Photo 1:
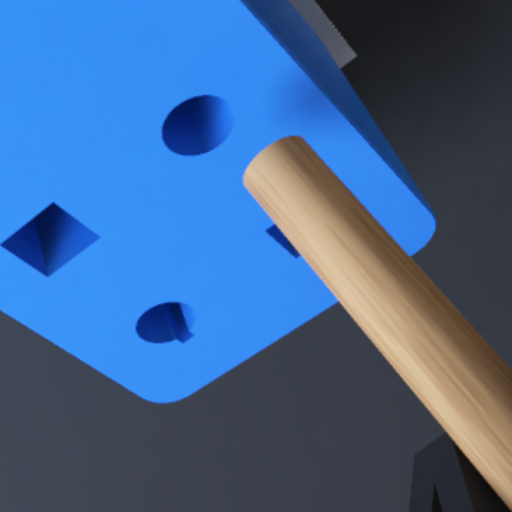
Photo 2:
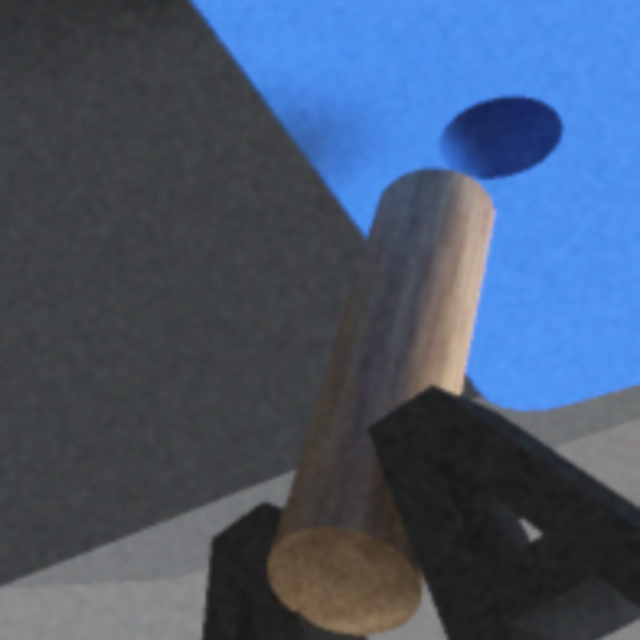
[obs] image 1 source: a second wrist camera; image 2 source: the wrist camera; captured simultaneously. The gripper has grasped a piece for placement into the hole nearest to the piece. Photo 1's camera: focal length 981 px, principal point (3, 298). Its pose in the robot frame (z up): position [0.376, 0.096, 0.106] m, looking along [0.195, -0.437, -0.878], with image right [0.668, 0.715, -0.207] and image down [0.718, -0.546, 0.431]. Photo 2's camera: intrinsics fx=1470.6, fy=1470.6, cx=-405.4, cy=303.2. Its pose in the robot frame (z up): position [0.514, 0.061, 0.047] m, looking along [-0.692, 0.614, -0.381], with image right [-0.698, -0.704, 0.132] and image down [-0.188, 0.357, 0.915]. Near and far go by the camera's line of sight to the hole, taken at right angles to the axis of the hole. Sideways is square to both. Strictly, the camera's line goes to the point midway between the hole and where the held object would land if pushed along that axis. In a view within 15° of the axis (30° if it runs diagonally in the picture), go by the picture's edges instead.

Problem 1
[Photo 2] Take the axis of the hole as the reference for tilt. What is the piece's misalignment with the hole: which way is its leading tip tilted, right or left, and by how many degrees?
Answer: Right, 11 degrees

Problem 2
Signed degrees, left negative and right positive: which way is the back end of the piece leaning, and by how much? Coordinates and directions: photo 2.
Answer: -11°

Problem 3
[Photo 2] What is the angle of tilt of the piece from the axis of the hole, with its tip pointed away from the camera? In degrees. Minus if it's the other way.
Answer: 17
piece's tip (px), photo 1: (274, 163)
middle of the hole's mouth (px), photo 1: (198, 126)
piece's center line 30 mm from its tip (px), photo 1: (483, 406)
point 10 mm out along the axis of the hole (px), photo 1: (225, 187)
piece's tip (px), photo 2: (434, 213)
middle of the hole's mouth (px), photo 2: (499, 138)
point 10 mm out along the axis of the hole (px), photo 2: (528, 234)
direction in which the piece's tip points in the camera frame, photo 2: [0.51, -0.53, 0.68]
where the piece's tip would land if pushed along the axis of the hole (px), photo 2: (415, 138)
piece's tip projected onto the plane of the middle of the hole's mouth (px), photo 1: (249, 114)

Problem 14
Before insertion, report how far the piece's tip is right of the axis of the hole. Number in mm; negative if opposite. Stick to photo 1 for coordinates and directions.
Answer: 5.1

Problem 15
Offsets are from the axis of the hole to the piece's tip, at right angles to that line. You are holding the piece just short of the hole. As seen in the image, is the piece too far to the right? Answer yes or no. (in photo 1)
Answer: Yes
